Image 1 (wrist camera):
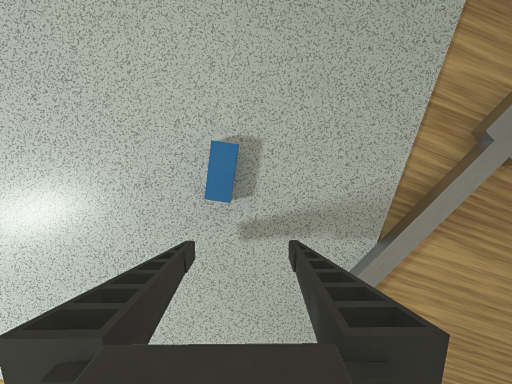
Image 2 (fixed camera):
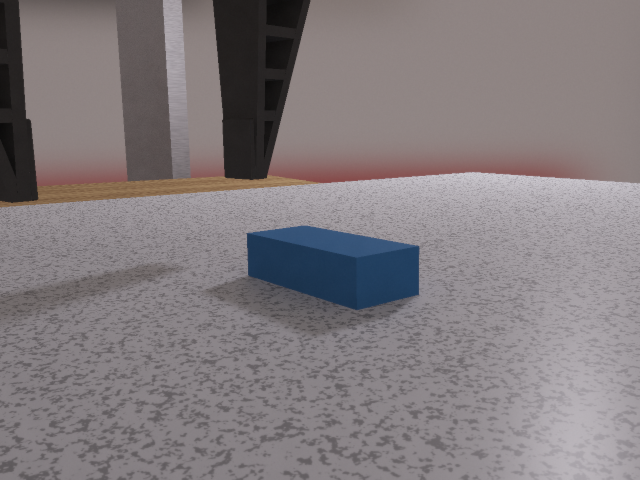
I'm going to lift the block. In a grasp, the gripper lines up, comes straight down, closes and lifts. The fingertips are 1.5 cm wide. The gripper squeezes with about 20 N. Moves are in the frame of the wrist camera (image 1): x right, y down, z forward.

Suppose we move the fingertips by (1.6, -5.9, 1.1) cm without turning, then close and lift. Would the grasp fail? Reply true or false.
true

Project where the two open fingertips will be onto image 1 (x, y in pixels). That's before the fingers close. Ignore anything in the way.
(218, 175) and (305, 174)

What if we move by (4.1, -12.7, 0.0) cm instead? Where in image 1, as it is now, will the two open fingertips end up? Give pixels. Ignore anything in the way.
(247, 87) and (340, 87)

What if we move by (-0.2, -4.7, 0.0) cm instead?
(192, 189) and (285, 188)
